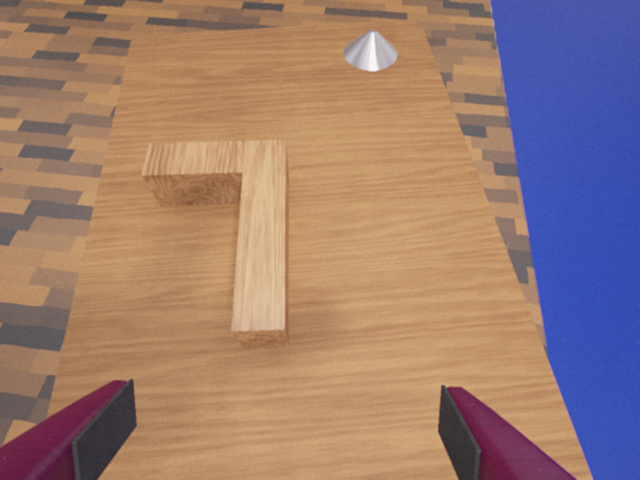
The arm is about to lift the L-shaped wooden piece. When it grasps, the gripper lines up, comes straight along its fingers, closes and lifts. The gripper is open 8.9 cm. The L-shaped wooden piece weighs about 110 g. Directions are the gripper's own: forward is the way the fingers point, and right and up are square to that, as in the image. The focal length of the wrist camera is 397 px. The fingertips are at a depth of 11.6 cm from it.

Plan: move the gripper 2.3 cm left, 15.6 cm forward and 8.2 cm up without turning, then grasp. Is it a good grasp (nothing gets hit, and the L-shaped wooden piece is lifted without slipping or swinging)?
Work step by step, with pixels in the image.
Open fingertips: [204, 146] and [343, 147]
Their height above the table: 4.1 cm
Way in: clear.
Between the pads: nothing. They close 0.2 cm short of it.
Answer: No.

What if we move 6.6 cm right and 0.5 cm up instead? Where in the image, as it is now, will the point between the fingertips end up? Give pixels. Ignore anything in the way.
[514, 392]

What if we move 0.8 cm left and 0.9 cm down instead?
[260, 432]

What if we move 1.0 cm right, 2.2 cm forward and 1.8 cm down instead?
[322, 415]

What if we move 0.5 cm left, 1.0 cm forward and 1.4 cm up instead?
[272, 345]

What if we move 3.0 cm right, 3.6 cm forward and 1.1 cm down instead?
[373, 379]
